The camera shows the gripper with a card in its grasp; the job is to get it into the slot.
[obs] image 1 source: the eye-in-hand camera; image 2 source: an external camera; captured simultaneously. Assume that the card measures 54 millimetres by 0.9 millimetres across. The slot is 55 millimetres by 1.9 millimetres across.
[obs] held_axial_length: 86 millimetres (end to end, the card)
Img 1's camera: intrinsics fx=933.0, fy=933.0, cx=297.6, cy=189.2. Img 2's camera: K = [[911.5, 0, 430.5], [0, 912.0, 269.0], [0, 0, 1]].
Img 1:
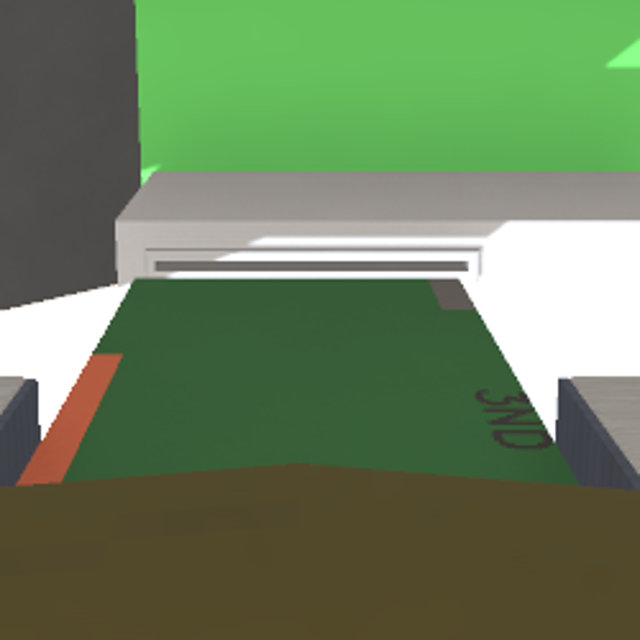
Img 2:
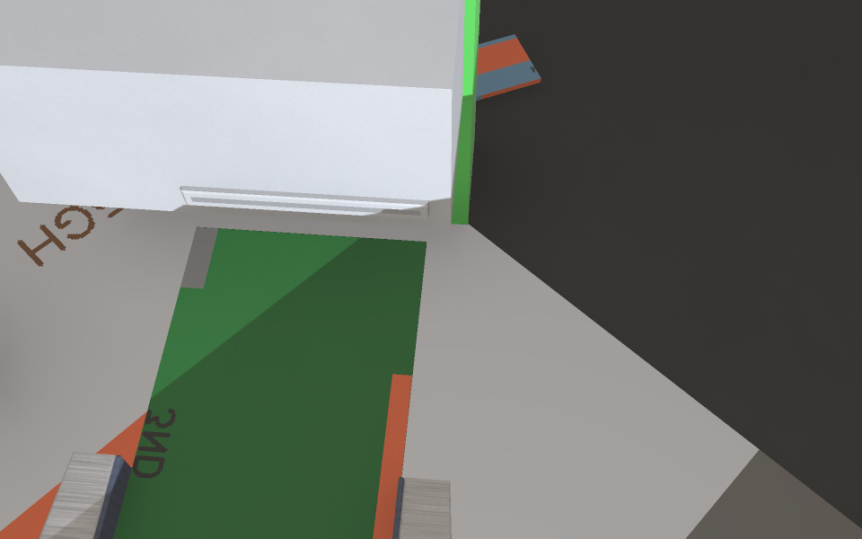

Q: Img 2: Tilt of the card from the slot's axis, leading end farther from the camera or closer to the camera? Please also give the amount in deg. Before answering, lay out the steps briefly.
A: Leading end at (311, 234)
50 mm back along its center line: (272, 438)
If it were straight, that would be at (273, 437)
The difference has a component of 1.3 px farther from the camera
At about 1.77 px/mm, that's 1.3 / 1.77 = 0.7 mm
Its rear end leans asin(0.7 / 50) = 1° that way, so its leading end points closer to the camera
Final answer: closer, 1°
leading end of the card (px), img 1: (296, 280)
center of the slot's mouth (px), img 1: (312, 266)
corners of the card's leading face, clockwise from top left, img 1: (143, 278), (450, 277), (450, 282), (143, 283)
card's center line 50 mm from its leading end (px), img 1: (297, 409)
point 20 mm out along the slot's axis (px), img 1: (314, 305)
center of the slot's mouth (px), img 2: (305, 206)
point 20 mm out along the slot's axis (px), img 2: (291, 277)
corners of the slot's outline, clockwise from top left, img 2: (192, 197), (418, 210), (418, 215), (194, 201)
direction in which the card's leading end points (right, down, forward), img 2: [0.09, -0.85, 0.52]
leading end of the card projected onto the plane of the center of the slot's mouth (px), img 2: (316, 207)
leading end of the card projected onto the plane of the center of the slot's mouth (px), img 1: (296, 266)
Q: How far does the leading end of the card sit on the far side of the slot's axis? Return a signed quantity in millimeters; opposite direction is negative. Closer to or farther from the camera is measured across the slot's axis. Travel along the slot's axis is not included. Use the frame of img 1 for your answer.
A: -0.2
